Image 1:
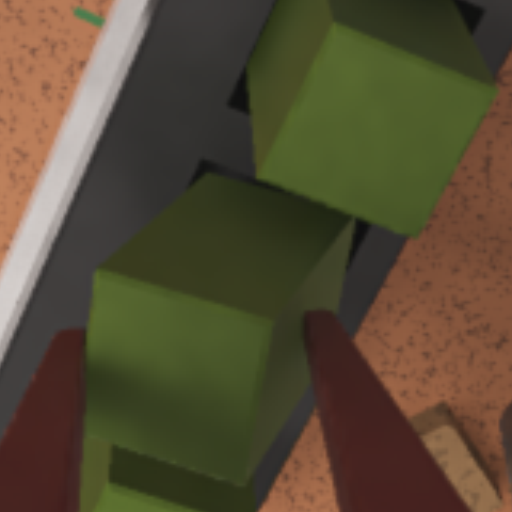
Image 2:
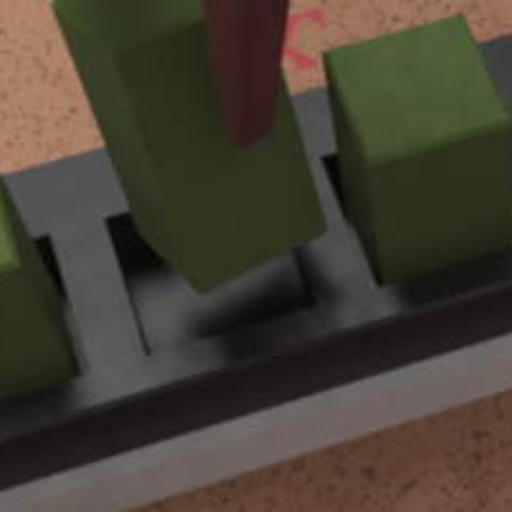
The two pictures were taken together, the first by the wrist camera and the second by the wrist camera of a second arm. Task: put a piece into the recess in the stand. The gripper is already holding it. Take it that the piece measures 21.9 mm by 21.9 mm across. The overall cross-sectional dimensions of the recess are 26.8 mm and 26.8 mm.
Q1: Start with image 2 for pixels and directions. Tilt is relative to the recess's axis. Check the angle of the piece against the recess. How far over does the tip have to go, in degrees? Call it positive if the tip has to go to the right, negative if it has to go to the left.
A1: -2°

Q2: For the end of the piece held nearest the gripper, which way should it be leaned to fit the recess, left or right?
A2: right

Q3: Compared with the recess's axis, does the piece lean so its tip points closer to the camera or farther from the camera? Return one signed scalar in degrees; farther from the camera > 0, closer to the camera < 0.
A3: -22

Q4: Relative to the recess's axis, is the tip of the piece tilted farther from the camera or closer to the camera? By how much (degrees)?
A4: 22° closer

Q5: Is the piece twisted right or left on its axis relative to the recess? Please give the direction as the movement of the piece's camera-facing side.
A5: Right

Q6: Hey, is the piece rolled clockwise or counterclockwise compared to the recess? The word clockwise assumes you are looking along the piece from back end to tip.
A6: Counterclockwise

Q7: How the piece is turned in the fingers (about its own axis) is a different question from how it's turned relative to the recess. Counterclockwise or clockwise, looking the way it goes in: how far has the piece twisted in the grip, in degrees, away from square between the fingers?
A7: clockwise, 13 degrees
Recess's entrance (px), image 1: [250, 266]
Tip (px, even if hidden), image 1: [270, 262]
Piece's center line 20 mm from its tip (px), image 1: [222, 317]
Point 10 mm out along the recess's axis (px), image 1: [252, 302]
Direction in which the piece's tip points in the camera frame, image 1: [0.31, -0.26, 0.91]
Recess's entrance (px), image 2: [209, 261]
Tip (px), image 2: [233, 236]
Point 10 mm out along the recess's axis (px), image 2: [197, 222]
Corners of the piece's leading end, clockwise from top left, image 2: [146, 237], [261, 182], [323, 234], [203, 294]
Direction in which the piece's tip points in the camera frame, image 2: [0.14, 0.69, 0.71]
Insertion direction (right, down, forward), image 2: [-0.02, 0.41, 0.91]
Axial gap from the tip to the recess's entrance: 6 mm
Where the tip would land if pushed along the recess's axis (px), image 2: [239, 257]
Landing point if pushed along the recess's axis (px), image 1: [268, 243]
